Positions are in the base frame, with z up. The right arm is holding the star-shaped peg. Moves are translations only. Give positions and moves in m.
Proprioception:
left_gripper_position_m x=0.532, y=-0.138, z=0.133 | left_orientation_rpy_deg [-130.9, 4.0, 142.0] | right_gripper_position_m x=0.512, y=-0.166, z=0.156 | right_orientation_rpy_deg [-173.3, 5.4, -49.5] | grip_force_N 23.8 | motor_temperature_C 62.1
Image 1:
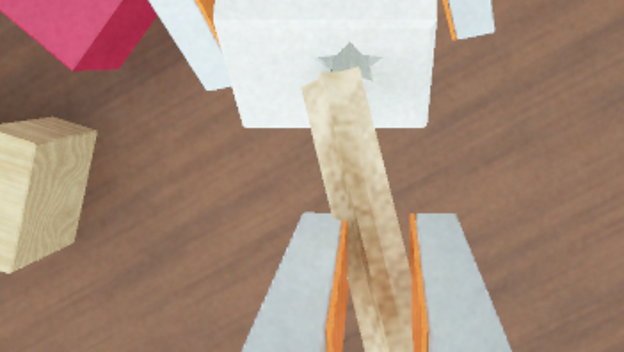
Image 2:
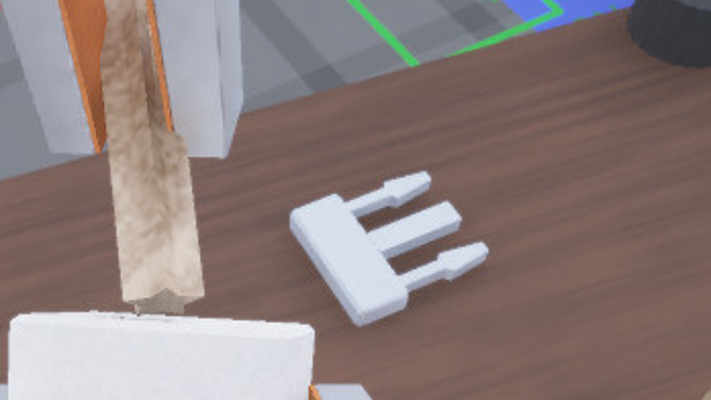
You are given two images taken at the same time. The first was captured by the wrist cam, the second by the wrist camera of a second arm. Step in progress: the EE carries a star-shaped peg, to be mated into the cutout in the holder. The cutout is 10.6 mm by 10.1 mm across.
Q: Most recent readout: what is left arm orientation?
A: [-130.9, 4.0, 142.0]
